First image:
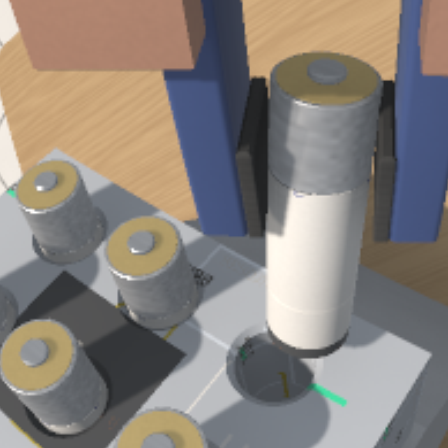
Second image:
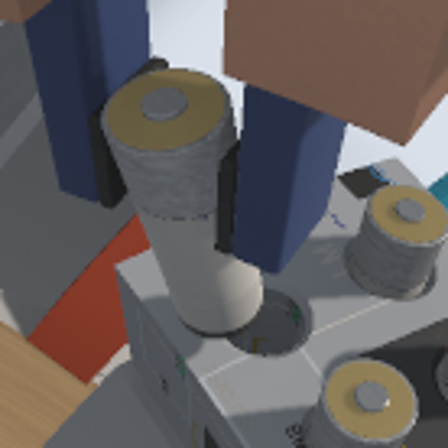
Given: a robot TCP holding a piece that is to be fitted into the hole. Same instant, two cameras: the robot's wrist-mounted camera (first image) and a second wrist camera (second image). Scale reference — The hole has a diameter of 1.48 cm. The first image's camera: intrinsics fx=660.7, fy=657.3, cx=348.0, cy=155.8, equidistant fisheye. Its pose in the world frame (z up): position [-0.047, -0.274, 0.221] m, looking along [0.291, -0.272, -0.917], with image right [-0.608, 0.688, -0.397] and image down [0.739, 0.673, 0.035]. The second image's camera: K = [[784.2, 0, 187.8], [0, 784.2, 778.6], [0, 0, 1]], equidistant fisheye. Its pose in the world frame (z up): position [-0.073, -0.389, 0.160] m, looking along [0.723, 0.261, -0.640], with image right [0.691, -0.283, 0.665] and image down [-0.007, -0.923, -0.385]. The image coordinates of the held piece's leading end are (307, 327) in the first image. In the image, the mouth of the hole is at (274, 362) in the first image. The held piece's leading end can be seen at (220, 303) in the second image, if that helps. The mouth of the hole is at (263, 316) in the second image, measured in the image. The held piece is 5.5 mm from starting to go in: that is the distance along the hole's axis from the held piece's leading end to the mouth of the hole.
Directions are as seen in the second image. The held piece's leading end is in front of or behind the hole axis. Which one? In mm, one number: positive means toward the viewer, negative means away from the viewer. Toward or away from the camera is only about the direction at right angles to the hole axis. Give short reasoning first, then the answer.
The second image: leading end at (220, 303), hole at (263, 316)
The first image: leading end at (307, 327), hole at (274, 362)
Let g be the gap along the axis, d the offset away from the second image's camera, and s the offset to the right in the second image
s ≈ -7.3 mm
In the second image it looks 1.4 mm out along the axis: 0.55 g + 0.84 d + 0.04 s = 1.4
In the first image it looks 5.1 mm out along the axis: 0.46 g - 0.87 d - 0.17 s = 5.1
Solving: g = 5.4 mm, d = -1.6 mm
=> 1.6

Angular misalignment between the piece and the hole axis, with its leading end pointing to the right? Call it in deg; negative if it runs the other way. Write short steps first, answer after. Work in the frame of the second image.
Leading end at (220, 303)
50 mm back along its center line: (165, 107)
If it were straight, that would be at (228, 78)
The difference has a component of 58.9 px to the left
At about 9.24 px/mm, that's 58.9 / 9.24 = 6.4 mm
Its rear end leans asin(6.4 / 50) = 7° that way, so its leading end points to the right
=> 7

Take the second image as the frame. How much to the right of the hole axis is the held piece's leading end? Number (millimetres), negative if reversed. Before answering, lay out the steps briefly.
Leading end at (220, 303), hole at (263, 316)
Gap along the axis ≈ 5.5 mm
Pushed straight in, it lands at (219, 320)
Its miss has a component of 42.9 px to the left
Scale that way ≈ 5.92 px/mm
Offset = 42.9 / 5.92 = 7.2 mm
=> -7.2

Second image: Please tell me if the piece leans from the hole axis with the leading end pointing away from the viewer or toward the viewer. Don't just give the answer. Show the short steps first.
Leading end at (220, 303)
50 mm back along its center line: (165, 107)
If it were straight, that would be at (228, 78)
The difference has a component of 28.6 px toward the viewer
At about 5.35 px/mm, that's 28.6 / 5.35 = 5.3 mm
Its rear end leans asin(5.3 / 50) = 6° that way, so its leading end points away from the viewer
=> away
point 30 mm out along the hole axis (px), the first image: (257, 266)
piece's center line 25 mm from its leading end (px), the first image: (315, 222)
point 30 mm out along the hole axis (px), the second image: (277, 207)
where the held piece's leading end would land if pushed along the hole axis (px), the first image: (309, 342)

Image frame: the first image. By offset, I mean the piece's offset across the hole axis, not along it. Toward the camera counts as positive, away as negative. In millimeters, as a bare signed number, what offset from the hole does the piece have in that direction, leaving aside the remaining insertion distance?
-3.3

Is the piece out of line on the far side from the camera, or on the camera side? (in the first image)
On the far side from the camera, 3.3 mm.
